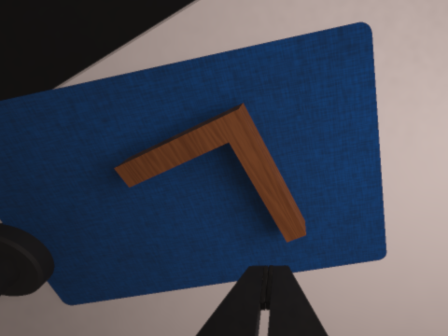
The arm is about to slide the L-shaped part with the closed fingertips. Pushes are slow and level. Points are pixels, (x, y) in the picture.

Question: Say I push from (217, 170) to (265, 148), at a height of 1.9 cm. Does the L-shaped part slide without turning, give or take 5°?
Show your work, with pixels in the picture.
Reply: In the picture, it goes mostly right.
The center of mass is at (228, 165).
The push's line passes through the center of mass.
Pushing right, through the center of mass, slides it with almost no turn.
Answer: Yes
